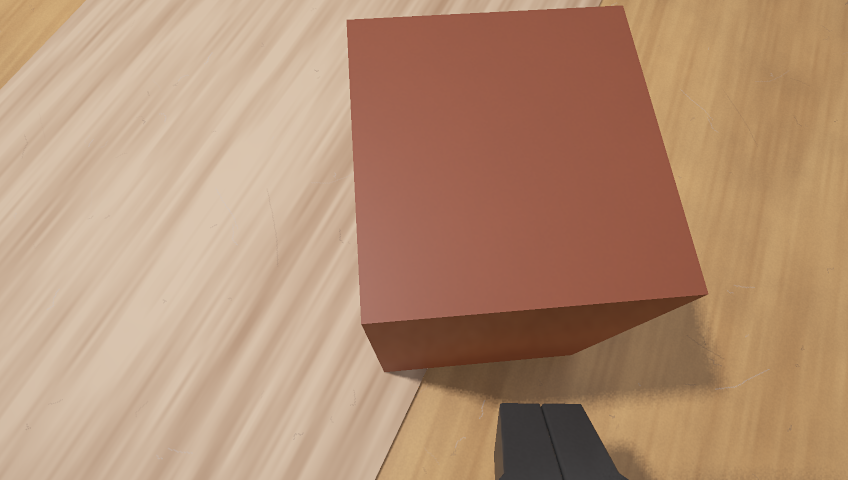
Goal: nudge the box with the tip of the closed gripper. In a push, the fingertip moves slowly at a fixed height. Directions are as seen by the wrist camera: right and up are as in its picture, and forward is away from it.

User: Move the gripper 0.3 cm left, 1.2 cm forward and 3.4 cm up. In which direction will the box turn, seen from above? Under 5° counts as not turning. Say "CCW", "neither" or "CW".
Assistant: neither

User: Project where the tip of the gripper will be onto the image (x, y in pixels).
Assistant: (515, 285)
